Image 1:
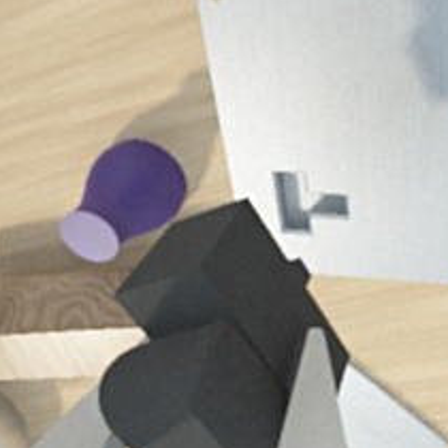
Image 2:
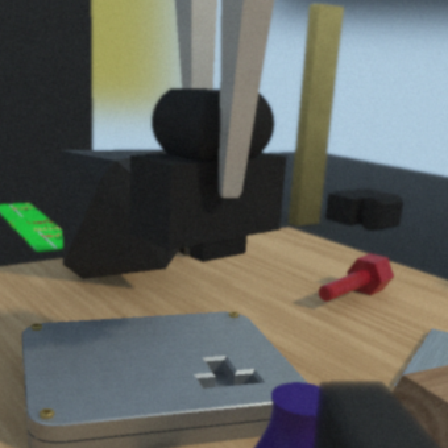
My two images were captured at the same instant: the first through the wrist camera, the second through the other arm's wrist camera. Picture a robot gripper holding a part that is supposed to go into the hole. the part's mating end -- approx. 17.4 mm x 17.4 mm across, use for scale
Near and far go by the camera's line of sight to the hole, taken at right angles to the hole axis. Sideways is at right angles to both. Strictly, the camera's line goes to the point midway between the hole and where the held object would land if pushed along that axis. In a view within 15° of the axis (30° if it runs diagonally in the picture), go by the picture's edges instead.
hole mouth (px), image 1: (312, 205)
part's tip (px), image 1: (274, 274)
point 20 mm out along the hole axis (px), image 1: (290, 247)
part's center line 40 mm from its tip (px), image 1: (199, 418)
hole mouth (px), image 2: (223, 370)
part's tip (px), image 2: (206, 251)
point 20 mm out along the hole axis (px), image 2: (227, 314)
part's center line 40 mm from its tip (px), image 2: (213, 117)
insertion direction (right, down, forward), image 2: [-0.04, 0.94, 0.34]
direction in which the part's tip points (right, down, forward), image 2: [-0.04, 0.94, 0.34]
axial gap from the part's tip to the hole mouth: 40 mm
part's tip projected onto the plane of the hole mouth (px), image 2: (199, 367)
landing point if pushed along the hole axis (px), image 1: (321, 183)
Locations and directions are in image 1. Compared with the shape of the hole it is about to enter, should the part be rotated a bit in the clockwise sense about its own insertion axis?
Yes
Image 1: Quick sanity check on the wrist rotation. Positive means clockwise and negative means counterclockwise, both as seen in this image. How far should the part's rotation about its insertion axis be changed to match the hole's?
24°
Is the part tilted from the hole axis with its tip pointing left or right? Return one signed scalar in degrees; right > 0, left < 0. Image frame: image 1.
0
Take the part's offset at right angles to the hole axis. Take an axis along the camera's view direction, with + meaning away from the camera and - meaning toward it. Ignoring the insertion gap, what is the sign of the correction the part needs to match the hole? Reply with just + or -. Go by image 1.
+
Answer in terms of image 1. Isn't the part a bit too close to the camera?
Yes
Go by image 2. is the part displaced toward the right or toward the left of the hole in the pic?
toward the left
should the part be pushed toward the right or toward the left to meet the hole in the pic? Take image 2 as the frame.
toward the right
